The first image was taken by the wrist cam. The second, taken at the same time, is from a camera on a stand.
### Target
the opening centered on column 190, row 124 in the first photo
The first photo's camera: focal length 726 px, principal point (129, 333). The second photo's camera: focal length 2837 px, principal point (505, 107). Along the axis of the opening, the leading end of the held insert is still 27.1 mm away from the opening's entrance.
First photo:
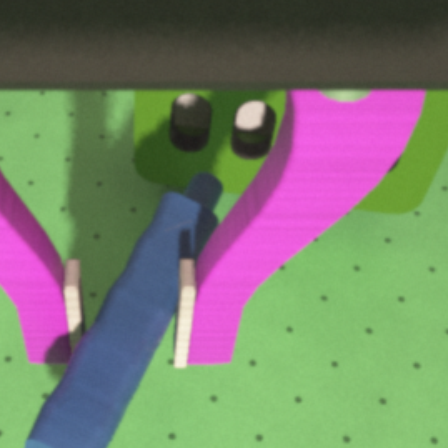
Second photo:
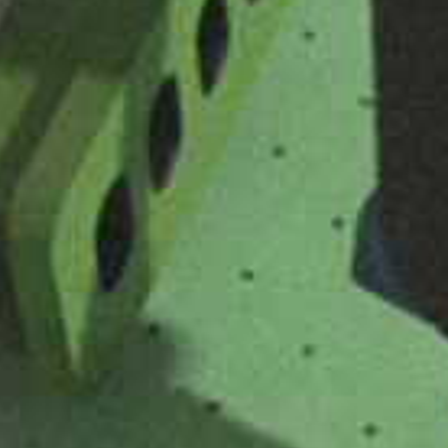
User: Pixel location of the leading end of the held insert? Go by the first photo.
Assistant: (202, 196)
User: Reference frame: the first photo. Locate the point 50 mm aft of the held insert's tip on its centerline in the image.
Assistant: (94, 399)
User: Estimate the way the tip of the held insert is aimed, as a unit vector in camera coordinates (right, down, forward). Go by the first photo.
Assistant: [0.41, -0.76, 0.50]
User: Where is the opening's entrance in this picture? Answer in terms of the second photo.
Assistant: (114, 234)
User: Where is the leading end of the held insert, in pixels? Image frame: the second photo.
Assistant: (369, 230)
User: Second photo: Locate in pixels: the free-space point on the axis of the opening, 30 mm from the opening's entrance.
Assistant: (377, 310)
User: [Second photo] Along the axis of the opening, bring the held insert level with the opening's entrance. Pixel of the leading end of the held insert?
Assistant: (130, 162)
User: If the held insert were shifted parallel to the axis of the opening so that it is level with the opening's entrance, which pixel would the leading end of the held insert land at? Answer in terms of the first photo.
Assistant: (218, 107)
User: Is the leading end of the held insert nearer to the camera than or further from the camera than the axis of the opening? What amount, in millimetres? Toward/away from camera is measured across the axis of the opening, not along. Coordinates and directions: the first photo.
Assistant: Nearer, 5.9 mm
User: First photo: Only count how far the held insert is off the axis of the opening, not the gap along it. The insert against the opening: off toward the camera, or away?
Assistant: toward the camera
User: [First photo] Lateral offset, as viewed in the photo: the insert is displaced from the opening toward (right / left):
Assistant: Right
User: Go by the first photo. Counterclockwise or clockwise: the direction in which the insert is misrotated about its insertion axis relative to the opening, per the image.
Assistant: clockwise
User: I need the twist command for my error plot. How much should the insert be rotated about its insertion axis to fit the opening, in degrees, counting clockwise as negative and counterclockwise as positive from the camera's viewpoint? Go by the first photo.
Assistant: 11.8°
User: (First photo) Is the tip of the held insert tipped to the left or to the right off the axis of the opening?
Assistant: Right
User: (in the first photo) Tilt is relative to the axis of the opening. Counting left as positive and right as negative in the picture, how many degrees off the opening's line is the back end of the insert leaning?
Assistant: 13.7°
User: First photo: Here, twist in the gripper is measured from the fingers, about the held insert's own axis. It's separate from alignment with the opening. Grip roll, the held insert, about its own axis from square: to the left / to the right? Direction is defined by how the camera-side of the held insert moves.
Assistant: Right
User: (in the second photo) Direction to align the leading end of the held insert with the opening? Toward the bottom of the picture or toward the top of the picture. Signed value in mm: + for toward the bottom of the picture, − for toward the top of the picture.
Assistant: +7.9
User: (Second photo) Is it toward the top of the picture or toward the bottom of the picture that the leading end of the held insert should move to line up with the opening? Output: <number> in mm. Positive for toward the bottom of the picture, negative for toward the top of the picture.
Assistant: +7.9
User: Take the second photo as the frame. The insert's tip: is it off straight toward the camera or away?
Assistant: Away, by 7.2°.
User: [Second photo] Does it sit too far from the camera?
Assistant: No.
